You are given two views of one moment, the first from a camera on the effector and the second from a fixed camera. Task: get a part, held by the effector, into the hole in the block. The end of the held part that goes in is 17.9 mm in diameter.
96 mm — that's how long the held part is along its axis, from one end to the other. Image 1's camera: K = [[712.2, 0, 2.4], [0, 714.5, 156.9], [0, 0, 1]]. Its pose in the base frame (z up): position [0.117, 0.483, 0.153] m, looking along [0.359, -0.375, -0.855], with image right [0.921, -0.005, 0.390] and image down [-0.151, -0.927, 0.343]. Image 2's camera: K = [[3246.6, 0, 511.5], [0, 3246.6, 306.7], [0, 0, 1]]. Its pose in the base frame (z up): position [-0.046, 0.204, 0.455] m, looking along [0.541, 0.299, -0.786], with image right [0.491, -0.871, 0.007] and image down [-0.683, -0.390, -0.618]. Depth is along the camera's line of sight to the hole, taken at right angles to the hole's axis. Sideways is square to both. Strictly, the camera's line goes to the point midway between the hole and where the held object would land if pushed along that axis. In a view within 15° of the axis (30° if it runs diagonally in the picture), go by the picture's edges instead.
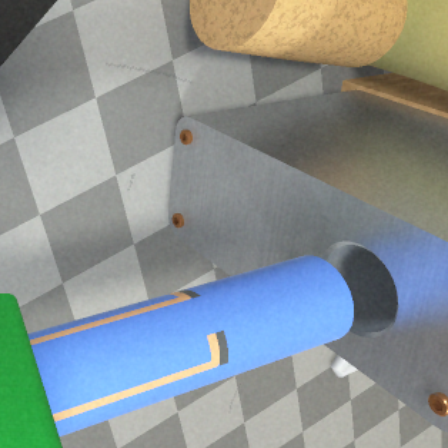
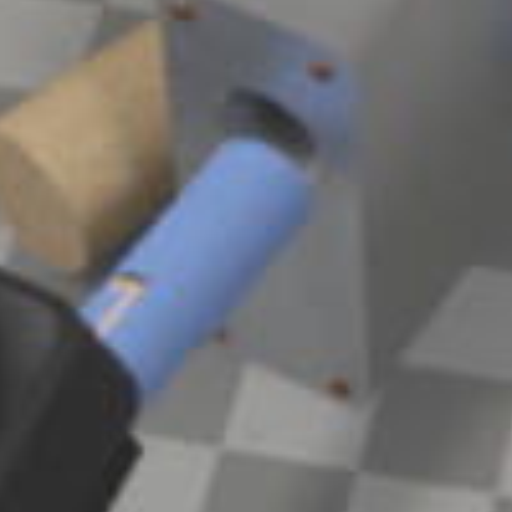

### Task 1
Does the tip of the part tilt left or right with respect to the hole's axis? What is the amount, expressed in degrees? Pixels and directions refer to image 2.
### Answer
1 degree right
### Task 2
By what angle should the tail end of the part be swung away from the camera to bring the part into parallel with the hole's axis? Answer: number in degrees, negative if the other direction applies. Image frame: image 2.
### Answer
1
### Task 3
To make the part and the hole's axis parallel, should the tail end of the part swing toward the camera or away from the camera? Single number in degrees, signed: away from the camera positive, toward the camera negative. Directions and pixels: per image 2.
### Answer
1
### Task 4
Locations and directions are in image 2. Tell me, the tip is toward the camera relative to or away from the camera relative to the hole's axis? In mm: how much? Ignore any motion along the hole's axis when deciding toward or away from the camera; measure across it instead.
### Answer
2 mm away
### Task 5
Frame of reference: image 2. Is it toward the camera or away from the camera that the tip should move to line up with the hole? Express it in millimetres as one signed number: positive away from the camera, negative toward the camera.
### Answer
-2
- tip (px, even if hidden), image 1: (324, 295)
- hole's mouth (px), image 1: (355, 289)
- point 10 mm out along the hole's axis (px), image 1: (318, 299)
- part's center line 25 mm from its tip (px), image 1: (231, 324)
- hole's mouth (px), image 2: (267, 136)
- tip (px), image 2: (271, 174)
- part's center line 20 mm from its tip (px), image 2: (203, 257)
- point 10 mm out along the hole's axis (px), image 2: (233, 178)
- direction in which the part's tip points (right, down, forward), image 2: [0.49, -0.67, 0.56]
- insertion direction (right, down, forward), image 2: [0.49, -0.68, 0.54]
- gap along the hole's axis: 4 mm
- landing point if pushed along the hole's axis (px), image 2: (283, 159)
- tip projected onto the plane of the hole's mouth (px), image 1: (337, 291)
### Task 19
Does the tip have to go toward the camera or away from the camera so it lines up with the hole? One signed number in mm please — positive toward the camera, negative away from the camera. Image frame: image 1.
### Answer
5
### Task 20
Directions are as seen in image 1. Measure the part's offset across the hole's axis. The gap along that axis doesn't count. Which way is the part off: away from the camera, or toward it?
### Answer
away
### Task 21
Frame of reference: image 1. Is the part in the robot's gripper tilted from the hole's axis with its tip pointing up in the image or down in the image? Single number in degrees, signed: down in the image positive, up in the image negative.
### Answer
-1
